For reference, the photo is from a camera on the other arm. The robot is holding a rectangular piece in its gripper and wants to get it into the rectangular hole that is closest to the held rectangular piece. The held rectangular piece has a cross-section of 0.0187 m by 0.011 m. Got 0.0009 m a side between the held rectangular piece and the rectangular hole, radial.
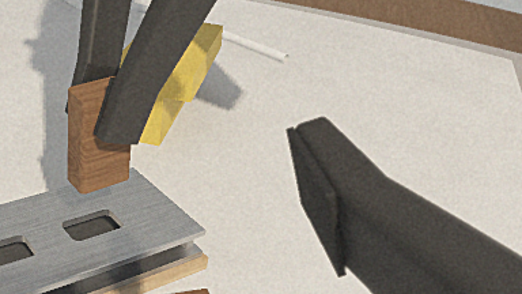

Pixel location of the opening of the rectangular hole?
[92, 224]

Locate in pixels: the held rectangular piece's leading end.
[98, 178]

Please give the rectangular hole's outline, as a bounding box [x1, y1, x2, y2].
[58, 207, 126, 242]

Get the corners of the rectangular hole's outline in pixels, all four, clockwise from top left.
[58, 223], [108, 207], [126, 226], [75, 242]

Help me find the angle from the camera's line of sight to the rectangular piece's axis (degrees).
54°

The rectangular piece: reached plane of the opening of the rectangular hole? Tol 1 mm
No

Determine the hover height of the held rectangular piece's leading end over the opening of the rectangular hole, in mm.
21.8 mm

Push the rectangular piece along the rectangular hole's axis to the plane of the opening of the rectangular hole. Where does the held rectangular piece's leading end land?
[96, 230]

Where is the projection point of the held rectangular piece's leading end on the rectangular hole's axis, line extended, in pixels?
[94, 172]

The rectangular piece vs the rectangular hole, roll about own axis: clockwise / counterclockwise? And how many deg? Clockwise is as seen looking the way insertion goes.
Counterclockwise, 1°

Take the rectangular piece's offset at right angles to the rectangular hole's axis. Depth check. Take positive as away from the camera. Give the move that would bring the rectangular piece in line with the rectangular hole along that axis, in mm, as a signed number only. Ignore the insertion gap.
+3.6

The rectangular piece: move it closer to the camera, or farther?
Farther

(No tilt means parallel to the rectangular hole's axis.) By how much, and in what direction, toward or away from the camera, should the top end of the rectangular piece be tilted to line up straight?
4° away from the camera

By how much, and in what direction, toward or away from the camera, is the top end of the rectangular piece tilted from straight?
4° toward the camera

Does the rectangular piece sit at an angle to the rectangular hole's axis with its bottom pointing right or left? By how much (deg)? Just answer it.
0°

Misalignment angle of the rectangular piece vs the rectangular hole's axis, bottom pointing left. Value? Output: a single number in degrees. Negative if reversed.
0
